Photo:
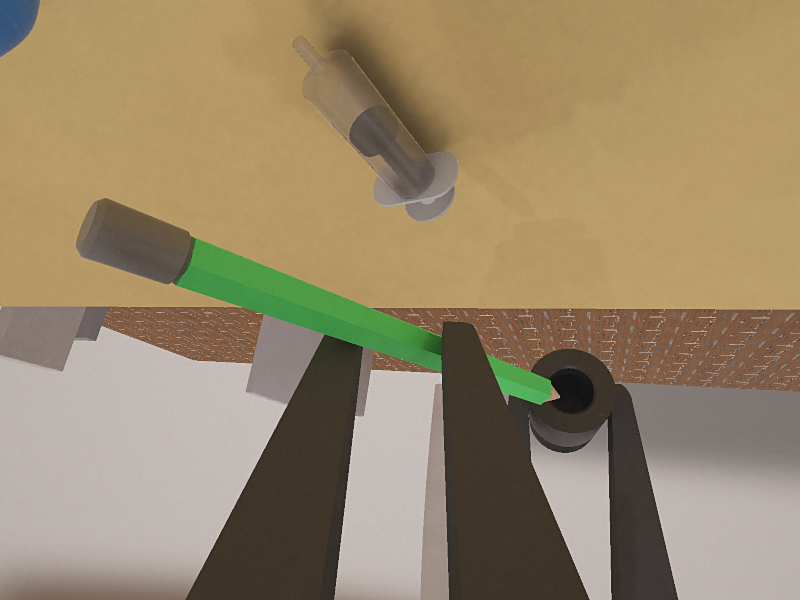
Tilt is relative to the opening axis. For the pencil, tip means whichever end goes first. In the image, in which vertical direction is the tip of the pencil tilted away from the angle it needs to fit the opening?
Down
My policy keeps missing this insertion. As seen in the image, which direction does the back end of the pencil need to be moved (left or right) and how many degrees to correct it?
Right, 29.9 degrees
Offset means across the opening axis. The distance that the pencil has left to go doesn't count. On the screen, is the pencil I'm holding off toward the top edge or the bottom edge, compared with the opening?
bottom
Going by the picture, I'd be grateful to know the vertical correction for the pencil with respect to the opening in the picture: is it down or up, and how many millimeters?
Up, 4 mm
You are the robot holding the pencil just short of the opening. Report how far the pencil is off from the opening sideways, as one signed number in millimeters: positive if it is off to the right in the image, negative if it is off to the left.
-5 mm
